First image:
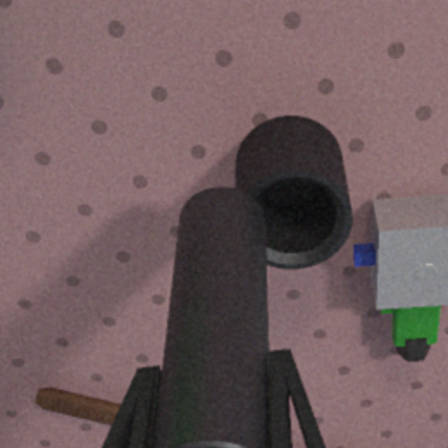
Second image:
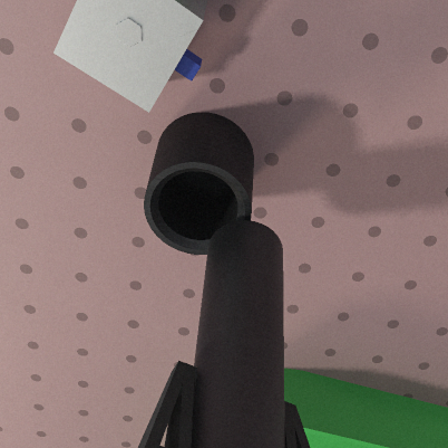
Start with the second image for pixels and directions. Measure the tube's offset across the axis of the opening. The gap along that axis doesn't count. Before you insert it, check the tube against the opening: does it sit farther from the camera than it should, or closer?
Farther
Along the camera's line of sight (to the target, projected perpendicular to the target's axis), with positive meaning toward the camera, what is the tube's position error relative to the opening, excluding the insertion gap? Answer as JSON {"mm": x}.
{"mm": -10}
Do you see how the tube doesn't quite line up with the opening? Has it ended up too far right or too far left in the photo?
It's ended up too far right.
